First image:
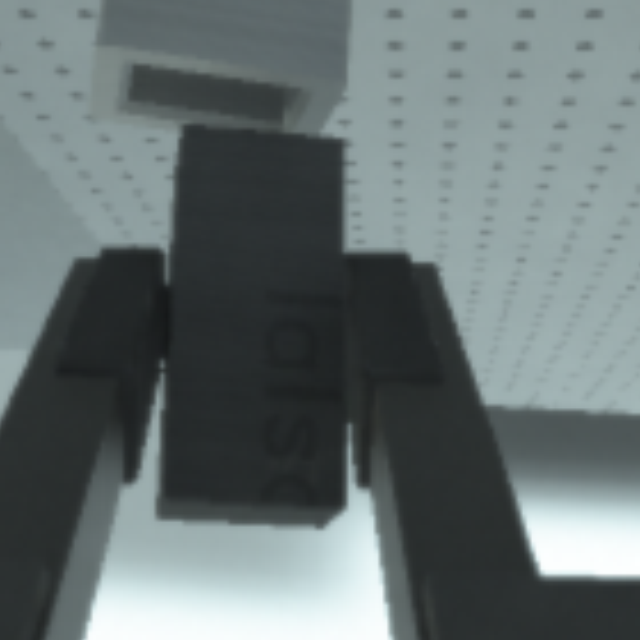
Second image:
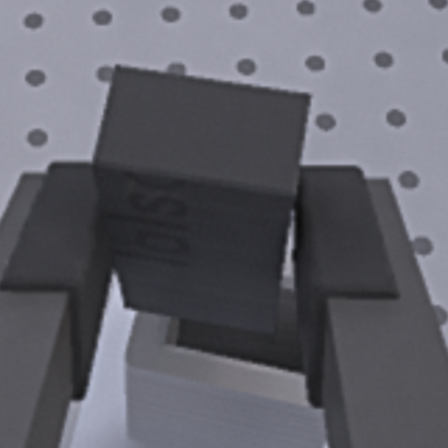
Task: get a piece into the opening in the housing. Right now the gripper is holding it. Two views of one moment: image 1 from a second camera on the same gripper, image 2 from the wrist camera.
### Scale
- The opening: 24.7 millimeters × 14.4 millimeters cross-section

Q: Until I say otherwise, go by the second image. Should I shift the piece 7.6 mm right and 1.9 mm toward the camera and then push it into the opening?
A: No. Swing the piece's rear end 3° right and 6° away from the camera, pivoting on its tip. Twist it 2° clockwise, as seen from its rear end. Then make that move, and push it straight in.
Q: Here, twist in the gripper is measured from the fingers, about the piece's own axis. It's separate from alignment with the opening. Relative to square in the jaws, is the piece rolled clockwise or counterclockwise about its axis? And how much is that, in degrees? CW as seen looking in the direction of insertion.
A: clockwise, 9°
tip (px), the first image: (256, 151)
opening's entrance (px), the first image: (211, 101)
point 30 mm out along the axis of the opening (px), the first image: (192, 295)
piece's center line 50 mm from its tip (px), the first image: (248, 484)
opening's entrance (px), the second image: (247, 316)
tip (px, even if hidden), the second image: (205, 282)
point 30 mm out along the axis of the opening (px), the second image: (266, 232)
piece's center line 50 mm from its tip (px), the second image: (203, 143)
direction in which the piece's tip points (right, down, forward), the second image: [0.03, 0.39, 0.92]
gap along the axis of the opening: 6.1 mm
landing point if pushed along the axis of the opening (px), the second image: (203, 298)
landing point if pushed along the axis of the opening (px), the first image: (260, 113)
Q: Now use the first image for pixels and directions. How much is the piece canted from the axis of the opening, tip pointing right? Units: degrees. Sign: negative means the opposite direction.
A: -3
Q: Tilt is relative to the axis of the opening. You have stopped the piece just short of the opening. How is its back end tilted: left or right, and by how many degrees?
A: Right, 3°
